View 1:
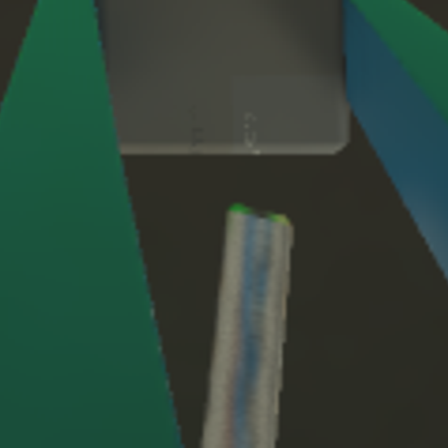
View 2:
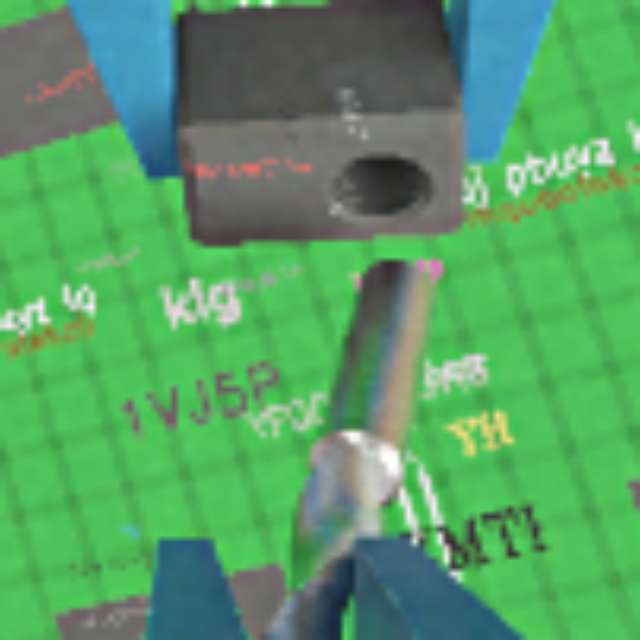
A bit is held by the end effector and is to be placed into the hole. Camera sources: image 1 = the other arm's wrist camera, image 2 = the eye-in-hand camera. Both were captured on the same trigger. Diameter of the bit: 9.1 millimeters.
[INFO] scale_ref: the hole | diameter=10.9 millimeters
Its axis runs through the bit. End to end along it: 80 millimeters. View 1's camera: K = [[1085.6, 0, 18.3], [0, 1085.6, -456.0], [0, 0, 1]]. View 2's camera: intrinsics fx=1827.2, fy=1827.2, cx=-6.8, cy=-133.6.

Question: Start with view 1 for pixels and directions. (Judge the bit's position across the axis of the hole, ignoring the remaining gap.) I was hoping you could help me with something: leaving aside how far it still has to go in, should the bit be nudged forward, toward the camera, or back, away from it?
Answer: forward
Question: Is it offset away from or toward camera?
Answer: Away
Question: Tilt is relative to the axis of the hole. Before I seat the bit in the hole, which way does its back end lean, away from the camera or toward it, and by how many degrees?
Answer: Toward the camera, by 24 degrees.
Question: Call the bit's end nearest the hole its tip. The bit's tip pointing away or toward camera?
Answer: away
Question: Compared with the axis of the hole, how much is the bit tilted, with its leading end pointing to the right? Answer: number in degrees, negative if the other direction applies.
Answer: 8
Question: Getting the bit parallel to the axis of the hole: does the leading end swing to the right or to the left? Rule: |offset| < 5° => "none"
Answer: Left
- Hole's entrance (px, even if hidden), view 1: (256, 126)
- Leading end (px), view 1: (259, 210)
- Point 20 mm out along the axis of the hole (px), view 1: (260, 282)
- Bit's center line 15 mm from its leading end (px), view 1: (248, 339)
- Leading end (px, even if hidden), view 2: (398, 290)
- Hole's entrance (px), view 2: (379, 191)
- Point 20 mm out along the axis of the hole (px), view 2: (398, 329)
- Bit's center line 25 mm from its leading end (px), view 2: (369, 412)
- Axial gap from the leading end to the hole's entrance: 12.2 mm
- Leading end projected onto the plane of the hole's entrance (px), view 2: (387, 208)
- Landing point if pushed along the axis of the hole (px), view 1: (257, 118)
